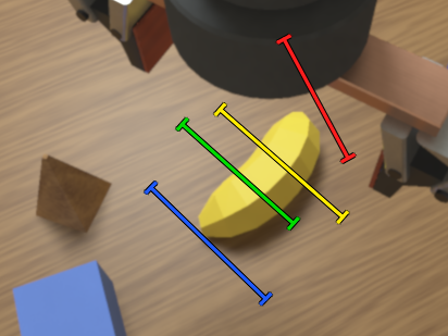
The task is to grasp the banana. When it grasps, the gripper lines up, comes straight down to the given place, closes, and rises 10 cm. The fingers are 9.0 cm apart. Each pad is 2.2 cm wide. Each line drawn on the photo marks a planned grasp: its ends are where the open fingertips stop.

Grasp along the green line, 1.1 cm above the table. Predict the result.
It's held firmly, and lifts cleanly.
